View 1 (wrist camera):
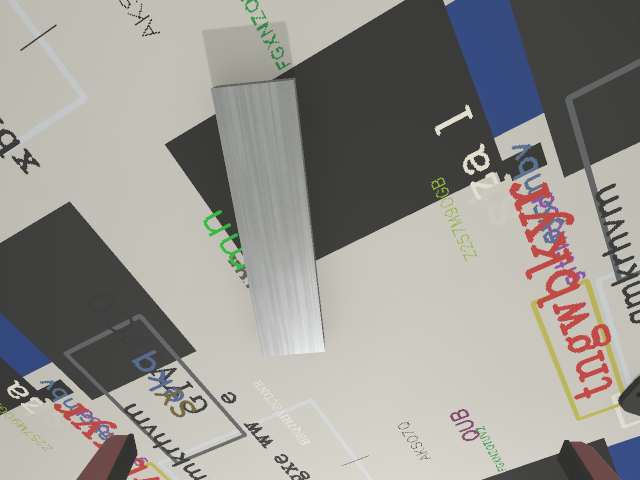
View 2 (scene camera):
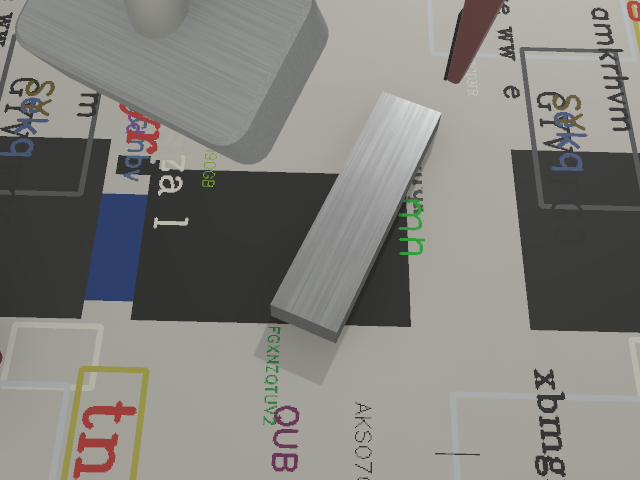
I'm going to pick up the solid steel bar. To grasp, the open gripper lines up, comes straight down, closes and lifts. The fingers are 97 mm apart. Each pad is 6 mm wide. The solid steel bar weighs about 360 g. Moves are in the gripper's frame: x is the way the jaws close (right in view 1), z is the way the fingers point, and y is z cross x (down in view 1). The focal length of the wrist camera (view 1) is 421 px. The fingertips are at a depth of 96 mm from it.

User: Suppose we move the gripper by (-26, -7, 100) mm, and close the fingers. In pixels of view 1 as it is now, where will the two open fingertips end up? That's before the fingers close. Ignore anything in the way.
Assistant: (161, 231) and (385, 237)

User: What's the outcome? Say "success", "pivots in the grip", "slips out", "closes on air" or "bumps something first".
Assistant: success
